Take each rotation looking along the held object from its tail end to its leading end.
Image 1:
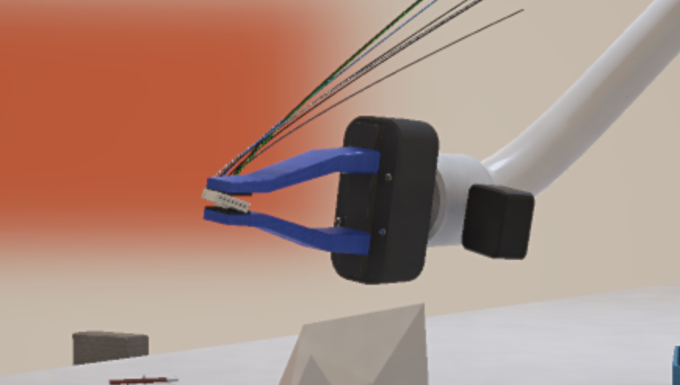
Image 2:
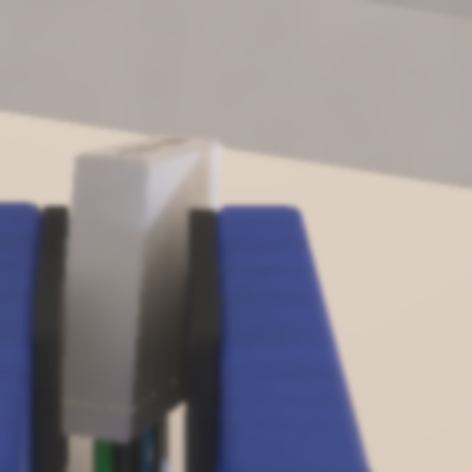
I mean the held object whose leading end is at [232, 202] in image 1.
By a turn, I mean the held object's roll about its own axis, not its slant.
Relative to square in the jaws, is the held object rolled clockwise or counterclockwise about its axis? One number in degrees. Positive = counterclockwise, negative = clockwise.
+15

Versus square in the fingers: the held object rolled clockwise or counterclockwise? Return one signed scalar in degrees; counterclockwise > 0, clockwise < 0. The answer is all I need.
+15
